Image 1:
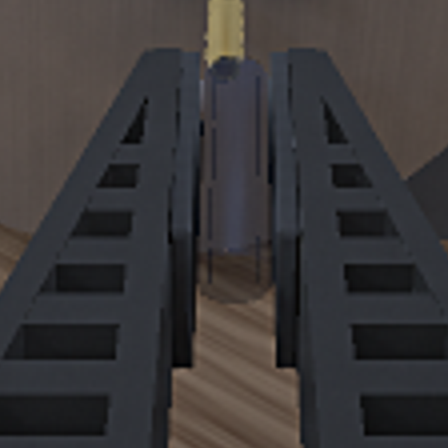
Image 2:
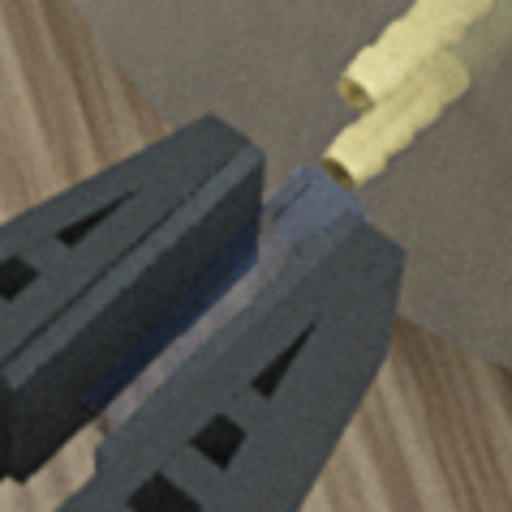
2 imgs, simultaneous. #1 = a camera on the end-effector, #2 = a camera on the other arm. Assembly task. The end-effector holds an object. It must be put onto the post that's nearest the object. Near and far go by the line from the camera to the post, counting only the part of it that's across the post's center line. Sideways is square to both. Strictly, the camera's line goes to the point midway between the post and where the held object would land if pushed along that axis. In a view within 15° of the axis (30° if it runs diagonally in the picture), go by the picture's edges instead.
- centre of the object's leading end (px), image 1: [236, 79]
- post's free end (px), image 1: [224, 69]
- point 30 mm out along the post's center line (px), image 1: [222, 264]
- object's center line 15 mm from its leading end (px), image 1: [234, 190]
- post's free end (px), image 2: [337, 173]
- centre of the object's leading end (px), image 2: [336, 197]
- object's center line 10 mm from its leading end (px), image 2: [249, 289]
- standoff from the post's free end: 2 mm
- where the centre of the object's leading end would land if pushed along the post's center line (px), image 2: [350, 184]
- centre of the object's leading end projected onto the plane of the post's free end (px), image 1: [236, 70]
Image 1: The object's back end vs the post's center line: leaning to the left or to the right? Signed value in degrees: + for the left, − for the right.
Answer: 1
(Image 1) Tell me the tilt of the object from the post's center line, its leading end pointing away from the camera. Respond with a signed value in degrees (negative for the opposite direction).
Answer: -11
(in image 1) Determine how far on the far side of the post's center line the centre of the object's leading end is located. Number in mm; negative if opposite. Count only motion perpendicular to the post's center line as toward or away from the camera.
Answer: 0
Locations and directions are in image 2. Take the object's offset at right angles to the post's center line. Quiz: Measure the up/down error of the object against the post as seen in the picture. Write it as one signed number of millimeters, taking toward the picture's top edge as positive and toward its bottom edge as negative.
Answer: -1 mm
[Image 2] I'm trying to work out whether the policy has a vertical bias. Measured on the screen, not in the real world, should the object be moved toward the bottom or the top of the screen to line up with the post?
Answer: Top
